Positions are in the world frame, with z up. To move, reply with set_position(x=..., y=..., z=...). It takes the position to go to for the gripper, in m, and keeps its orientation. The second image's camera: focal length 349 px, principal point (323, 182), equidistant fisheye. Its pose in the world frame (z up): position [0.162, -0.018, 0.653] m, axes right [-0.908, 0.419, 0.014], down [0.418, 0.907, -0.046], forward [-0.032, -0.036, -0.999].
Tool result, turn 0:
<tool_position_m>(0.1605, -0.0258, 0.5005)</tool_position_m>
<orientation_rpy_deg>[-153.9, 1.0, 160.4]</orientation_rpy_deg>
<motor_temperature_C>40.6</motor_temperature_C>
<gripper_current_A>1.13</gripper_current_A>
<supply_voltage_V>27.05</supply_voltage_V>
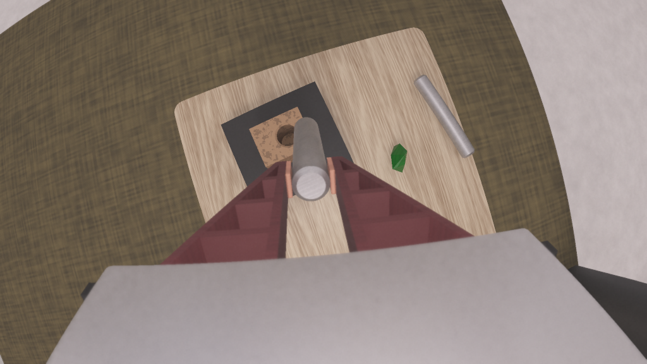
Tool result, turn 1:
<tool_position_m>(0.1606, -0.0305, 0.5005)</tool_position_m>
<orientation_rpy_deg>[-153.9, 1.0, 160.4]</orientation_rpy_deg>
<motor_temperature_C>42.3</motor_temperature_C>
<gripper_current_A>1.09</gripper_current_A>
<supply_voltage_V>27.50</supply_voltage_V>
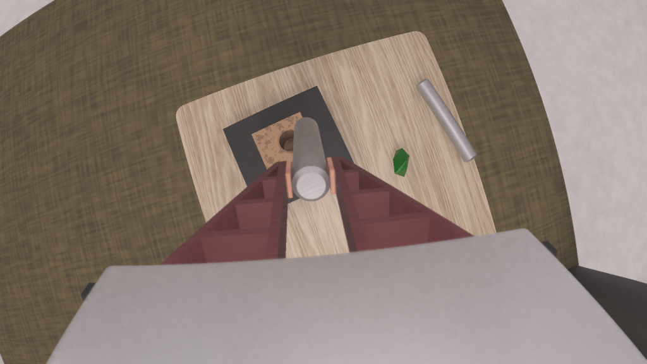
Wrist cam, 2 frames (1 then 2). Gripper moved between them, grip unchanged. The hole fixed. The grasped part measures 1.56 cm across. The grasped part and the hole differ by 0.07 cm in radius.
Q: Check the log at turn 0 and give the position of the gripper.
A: (0.1605, -0.0258, 0.5005)
